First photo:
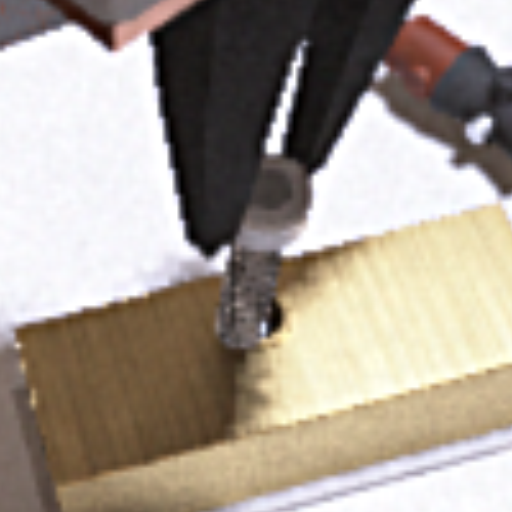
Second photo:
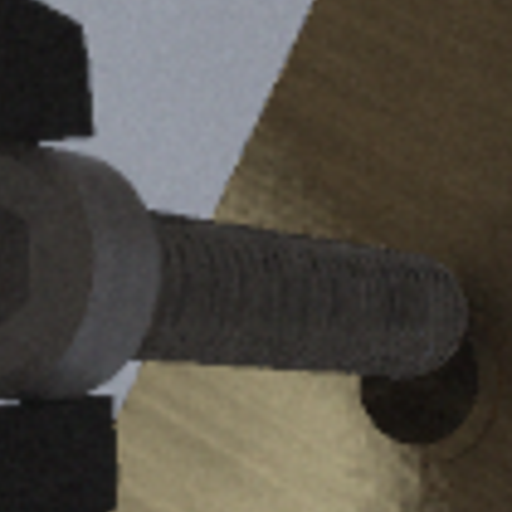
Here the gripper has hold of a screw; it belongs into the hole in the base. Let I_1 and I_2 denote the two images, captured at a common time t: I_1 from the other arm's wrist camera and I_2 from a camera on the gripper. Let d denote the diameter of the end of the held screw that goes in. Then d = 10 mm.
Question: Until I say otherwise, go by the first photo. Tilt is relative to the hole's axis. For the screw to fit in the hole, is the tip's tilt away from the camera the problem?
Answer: Yes

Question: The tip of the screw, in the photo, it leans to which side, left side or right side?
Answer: left

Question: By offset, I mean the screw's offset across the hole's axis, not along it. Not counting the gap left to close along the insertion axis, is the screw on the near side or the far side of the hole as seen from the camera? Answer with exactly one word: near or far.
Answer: near
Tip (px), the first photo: [240, 328]
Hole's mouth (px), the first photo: [257, 316]
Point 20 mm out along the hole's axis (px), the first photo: [262, 261]
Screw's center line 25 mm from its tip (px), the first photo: [252, 266]
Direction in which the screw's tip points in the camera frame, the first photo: [-0.04, 0.39, 0.92]
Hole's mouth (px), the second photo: [417, 378]
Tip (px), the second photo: [414, 315]
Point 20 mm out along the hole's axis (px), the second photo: [296, 370]
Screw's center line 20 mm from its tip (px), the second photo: [273, 299]
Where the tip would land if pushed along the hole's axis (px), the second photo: [420, 316]
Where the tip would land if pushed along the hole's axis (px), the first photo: [239, 330]

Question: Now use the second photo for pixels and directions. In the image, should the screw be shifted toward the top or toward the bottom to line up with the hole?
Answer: Toward the bottom

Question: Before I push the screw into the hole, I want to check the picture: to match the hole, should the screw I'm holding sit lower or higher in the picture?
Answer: lower
